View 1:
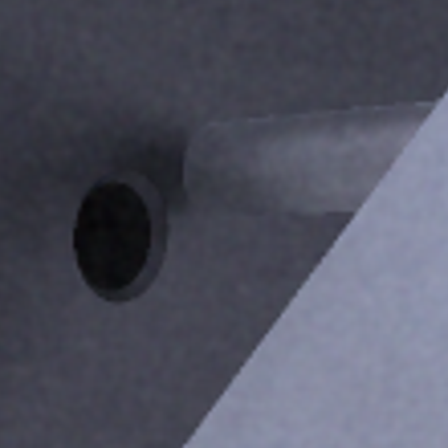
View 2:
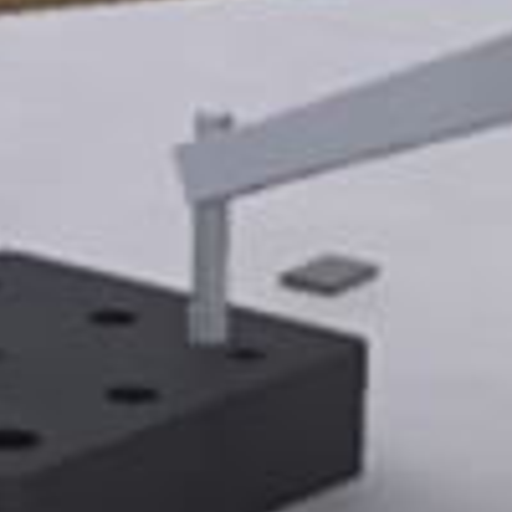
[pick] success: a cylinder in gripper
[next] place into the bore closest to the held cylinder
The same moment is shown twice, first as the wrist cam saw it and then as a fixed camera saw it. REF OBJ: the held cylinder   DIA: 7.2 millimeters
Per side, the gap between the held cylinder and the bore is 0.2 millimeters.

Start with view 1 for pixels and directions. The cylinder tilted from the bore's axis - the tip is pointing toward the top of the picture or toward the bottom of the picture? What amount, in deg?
1 deg up
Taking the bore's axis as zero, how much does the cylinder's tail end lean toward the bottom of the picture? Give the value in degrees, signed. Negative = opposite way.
+1
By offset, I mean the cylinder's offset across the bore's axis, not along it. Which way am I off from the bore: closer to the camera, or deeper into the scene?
Deeper into the scene.
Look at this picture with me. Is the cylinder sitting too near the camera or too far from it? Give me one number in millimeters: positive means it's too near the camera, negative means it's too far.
-6.7 mm
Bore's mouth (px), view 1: (122, 235)
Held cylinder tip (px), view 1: (215, 170)
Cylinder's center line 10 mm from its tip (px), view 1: (327, 161)
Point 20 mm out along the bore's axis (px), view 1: (359, 213)
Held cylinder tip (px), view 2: (208, 338)
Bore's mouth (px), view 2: (247, 353)
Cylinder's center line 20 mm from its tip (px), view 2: (210, 238)
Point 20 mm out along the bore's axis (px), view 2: (250, 254)
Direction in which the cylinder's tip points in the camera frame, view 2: [-0.02, 0.94, 0.33]
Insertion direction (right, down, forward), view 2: [-0.01, 0.94, 0.35]
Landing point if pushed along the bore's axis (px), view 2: (207, 352)
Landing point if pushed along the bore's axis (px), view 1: (186, 174)
